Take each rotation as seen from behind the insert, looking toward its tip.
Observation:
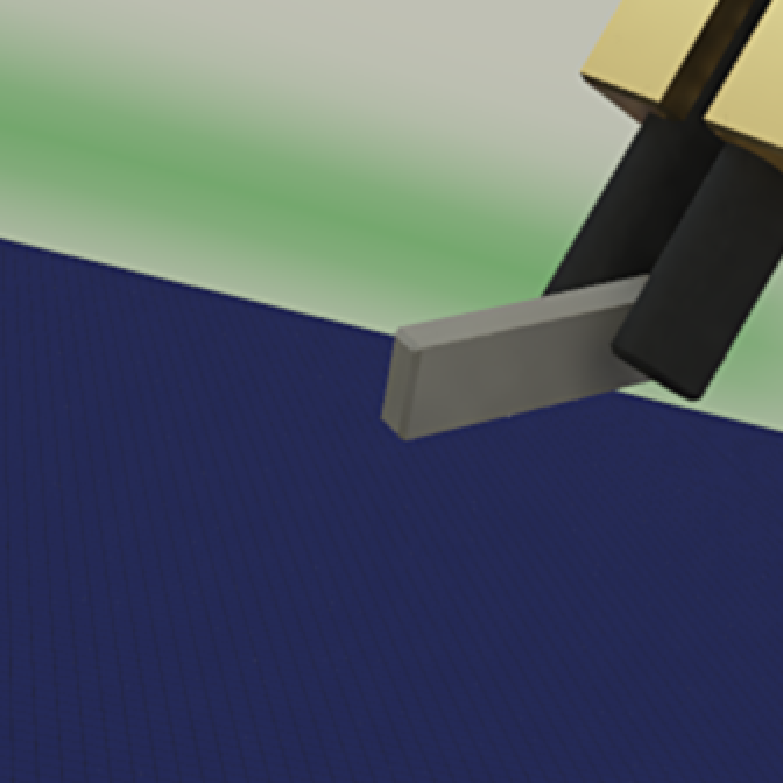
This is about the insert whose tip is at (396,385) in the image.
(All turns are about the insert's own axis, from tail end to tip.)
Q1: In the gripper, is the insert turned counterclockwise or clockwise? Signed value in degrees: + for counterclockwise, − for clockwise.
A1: 11
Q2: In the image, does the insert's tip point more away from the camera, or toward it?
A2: Toward
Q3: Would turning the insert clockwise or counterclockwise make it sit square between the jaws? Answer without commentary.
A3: Clockwise
